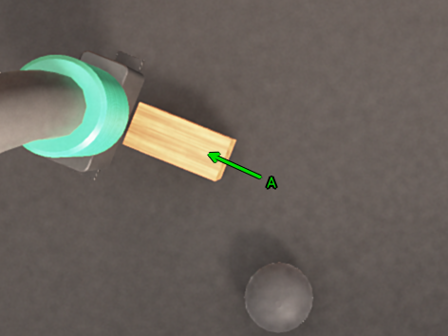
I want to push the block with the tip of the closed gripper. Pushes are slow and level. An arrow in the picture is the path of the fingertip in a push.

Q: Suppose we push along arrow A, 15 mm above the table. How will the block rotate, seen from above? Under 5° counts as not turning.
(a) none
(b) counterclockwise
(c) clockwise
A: a
